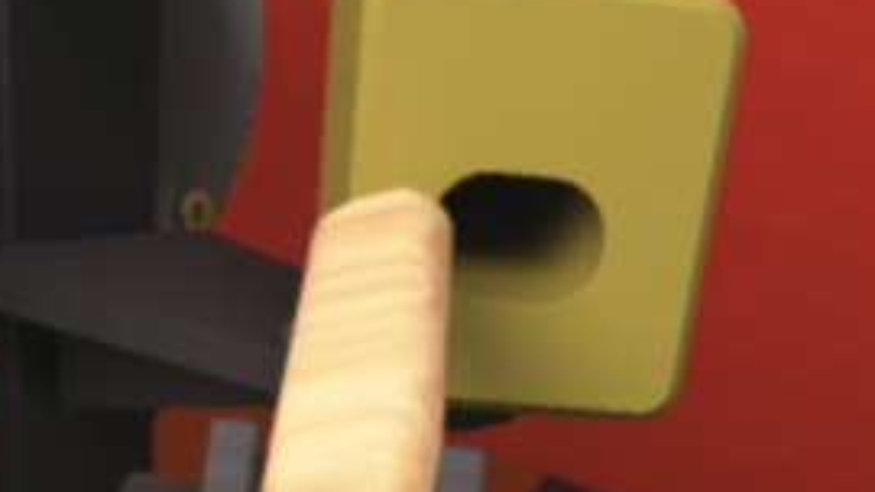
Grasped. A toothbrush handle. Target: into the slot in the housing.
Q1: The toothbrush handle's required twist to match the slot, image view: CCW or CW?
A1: CW
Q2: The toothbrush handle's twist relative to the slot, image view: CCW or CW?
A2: CCW
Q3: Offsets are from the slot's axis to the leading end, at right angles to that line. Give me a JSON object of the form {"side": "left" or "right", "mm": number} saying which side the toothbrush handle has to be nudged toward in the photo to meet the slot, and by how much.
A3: {"side": "right", "mm": 9.7}
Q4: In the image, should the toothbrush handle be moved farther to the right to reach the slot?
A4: Yes
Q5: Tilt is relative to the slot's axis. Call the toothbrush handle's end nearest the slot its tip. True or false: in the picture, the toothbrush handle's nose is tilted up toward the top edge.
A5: True
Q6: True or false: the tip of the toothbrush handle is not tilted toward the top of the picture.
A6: False
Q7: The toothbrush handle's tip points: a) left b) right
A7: b
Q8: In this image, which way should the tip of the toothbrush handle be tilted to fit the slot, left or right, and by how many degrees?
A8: Left, 8 degrees
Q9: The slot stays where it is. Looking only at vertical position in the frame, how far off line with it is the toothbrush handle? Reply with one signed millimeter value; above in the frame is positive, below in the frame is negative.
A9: +1.9 mm
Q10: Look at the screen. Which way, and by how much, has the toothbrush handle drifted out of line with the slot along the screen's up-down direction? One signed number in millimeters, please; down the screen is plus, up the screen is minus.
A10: -1.9 mm
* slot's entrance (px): [516, 238]
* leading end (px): [385, 216]
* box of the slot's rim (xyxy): [428, 171, 604, 302]
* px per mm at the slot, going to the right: 13.6
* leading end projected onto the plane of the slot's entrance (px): [384, 214]
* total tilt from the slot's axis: 15°
